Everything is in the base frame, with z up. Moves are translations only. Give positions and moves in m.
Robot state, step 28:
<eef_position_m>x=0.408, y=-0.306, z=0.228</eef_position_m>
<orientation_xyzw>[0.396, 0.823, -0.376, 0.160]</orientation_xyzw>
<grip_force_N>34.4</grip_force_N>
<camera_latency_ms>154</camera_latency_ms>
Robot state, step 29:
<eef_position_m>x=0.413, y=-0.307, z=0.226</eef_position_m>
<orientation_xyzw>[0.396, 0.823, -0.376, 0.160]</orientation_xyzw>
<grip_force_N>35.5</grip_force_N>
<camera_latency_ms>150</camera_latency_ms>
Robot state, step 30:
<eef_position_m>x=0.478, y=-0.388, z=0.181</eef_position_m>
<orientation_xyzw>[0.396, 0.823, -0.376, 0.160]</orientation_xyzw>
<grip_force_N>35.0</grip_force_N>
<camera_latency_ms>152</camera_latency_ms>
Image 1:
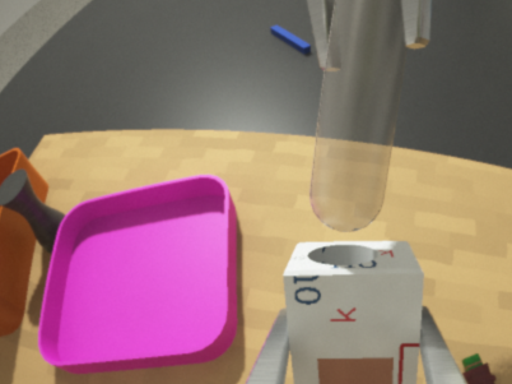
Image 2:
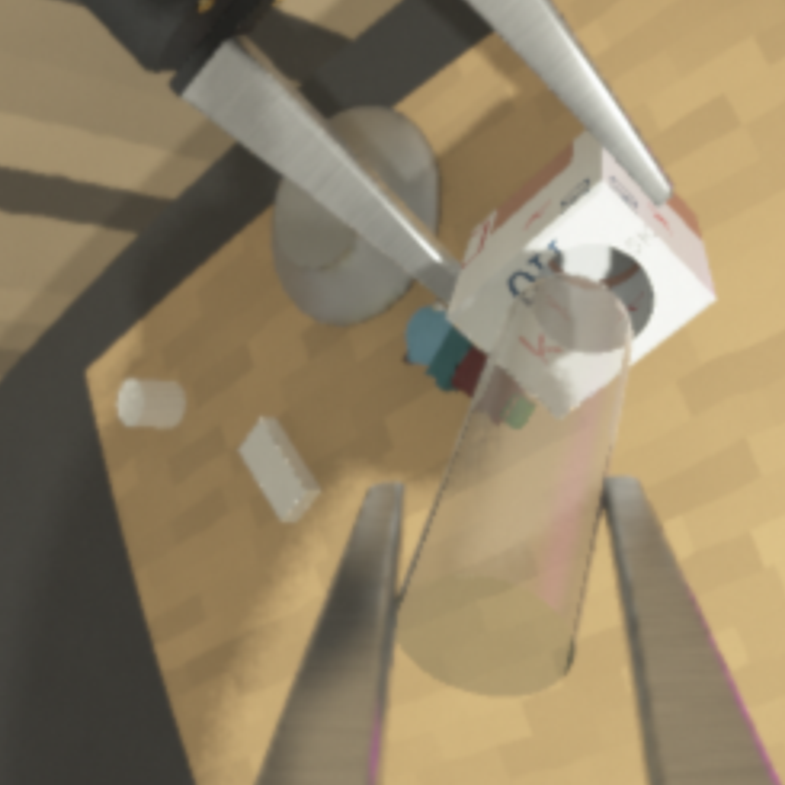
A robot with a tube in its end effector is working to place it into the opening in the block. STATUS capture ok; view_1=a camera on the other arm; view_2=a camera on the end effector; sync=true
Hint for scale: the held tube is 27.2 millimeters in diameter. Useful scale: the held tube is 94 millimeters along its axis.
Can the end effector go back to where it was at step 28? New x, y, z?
x=0.408, y=-0.306, z=0.228
